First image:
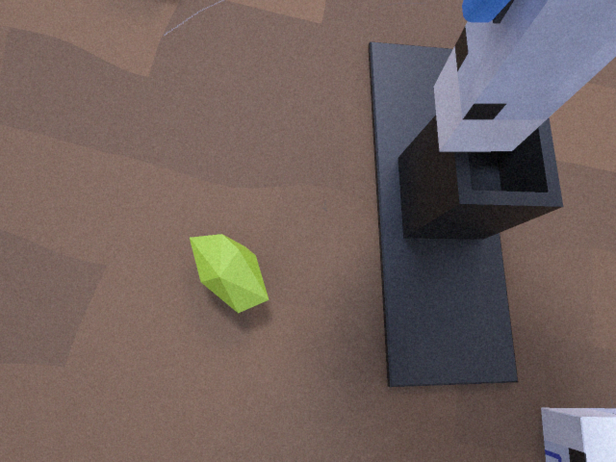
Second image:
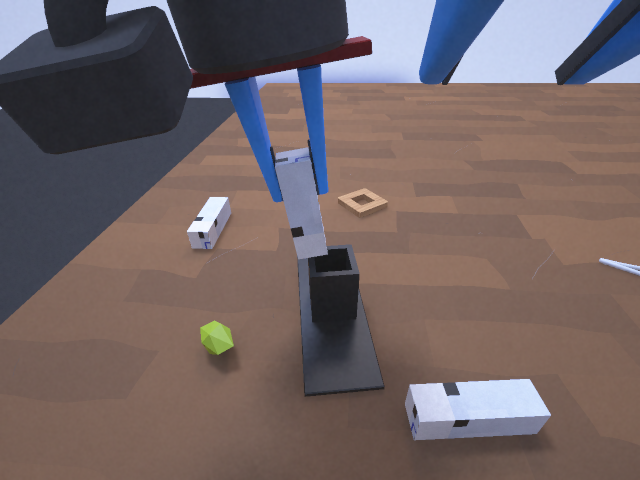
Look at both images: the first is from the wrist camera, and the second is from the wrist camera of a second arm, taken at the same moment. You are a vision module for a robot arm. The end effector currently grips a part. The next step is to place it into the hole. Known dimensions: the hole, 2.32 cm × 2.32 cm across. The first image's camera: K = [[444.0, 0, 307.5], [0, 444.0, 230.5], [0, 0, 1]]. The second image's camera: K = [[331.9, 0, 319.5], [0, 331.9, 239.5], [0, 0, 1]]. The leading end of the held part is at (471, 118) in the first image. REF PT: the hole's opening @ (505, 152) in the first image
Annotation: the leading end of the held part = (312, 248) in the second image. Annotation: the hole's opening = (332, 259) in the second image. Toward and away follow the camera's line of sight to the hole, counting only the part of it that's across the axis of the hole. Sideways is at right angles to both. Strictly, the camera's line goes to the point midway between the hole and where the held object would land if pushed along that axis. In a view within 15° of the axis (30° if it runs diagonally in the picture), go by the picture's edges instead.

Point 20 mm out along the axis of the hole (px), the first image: (553, 119)
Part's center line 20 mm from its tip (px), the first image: (504, 76)
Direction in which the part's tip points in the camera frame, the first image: [-0.01, 0.24, 0.97]
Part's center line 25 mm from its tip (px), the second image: (305, 216)
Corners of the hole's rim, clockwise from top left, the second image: (313, 250), (346, 248), (352, 270), (316, 272)
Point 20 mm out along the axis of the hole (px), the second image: (332, 235)
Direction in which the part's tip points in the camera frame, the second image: [0.16, 0.80, 0.58]
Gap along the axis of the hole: 5.4 mm
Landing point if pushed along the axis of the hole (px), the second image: (312, 254)
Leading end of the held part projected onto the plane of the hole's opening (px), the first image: (462, 127)

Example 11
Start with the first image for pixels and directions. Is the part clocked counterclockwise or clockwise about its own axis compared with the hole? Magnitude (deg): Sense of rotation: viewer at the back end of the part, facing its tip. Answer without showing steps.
1 deg clockwise

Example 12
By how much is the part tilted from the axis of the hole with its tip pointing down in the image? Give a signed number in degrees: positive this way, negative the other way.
5

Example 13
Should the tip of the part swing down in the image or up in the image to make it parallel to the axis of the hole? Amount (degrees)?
5 deg up

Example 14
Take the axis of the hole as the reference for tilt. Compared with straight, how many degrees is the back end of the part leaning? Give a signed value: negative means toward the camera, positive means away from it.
-6°

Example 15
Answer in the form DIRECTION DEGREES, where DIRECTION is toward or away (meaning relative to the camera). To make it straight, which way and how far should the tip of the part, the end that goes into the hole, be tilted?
toward 6

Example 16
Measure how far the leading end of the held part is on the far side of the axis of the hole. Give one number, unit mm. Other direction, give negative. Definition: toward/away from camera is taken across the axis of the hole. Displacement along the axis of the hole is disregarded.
-5.5

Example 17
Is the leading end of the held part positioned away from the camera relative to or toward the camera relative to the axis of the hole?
Toward
